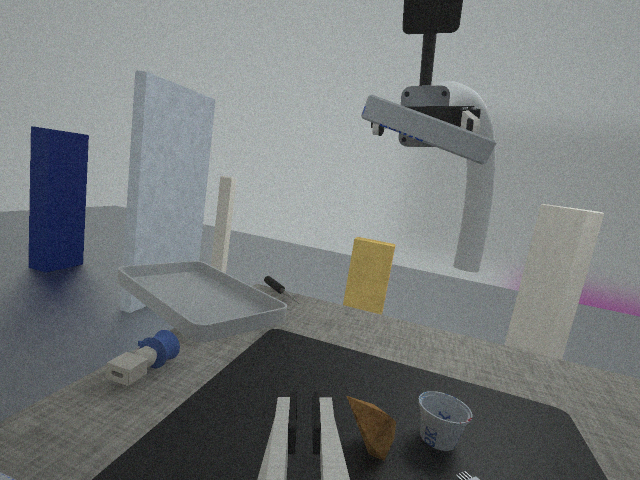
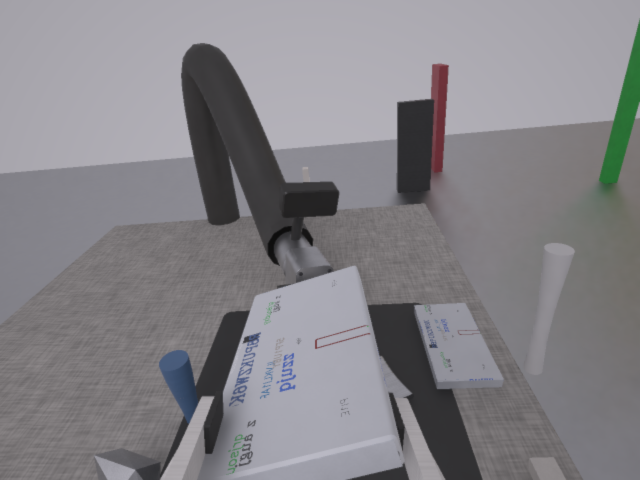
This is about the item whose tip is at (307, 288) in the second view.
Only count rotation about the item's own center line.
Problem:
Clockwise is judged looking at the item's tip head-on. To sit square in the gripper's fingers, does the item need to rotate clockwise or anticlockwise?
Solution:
anticlockwise
